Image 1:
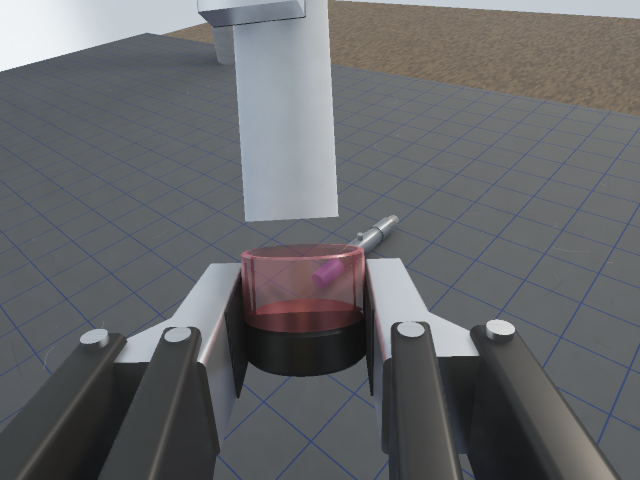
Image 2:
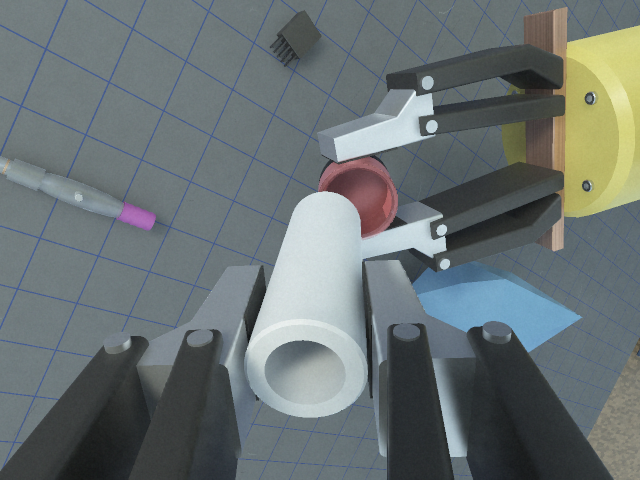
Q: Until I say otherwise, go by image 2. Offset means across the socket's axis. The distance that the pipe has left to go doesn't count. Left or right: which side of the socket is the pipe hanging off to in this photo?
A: left
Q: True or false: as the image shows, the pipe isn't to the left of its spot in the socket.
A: False
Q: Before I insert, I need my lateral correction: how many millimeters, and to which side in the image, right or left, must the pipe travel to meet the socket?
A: 12 mm, right
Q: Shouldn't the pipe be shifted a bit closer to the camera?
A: Yes
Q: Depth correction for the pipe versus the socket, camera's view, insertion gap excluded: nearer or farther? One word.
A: nearer
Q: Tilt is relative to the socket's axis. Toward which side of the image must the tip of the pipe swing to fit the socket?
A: Left
